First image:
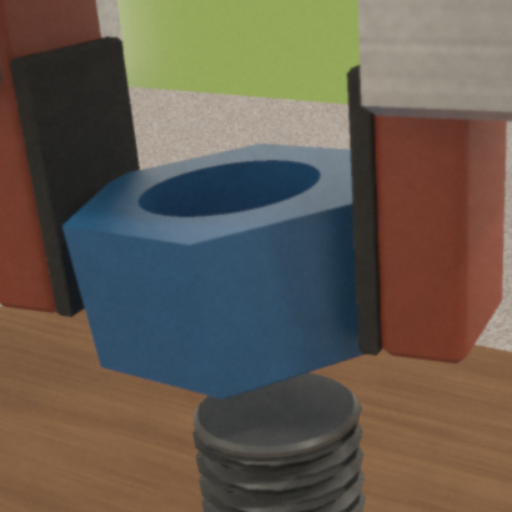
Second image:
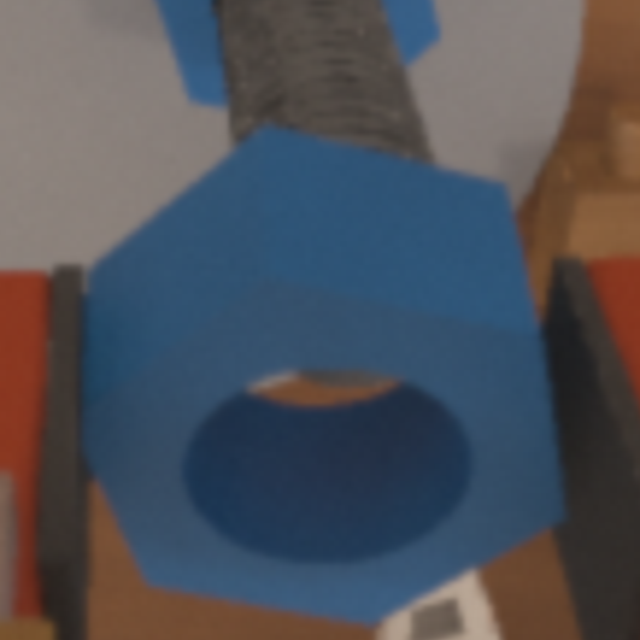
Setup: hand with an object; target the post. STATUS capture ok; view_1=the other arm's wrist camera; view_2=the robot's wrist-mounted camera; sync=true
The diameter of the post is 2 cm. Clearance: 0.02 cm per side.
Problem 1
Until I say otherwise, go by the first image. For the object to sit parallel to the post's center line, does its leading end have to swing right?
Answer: No
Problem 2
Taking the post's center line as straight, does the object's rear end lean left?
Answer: Yes
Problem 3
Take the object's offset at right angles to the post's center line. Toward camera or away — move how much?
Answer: 7.2 mm toward the camera.
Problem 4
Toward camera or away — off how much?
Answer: 7.2 mm away from the camera.
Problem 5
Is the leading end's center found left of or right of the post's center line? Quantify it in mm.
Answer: Left, 1.5 mm
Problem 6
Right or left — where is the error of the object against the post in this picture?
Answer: Left
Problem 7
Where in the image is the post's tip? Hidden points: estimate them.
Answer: [276, 406]
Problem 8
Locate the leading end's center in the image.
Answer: [255, 324]
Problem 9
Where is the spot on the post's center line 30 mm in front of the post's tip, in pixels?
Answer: [253, 148]
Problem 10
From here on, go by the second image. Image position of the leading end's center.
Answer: [320, 313]
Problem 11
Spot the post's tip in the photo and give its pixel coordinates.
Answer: [363, 309]
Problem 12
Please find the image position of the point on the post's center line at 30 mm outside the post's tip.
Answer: [414, 577]
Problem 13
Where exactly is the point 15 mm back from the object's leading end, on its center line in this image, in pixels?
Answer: [327, 453]
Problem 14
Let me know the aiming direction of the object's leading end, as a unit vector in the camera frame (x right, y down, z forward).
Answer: [0.08, -0.63, 0.77]
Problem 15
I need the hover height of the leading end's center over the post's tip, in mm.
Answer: 7.4 mm
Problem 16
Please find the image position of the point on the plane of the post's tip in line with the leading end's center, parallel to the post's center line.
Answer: [311, 256]
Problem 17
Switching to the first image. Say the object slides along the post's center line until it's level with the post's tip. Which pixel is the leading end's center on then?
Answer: [260, 379]
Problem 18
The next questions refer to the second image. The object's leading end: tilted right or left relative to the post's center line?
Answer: Right
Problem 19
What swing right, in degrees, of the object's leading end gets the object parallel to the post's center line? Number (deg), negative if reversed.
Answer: -4
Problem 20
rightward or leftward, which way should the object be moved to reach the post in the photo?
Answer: rightward
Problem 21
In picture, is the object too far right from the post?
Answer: No
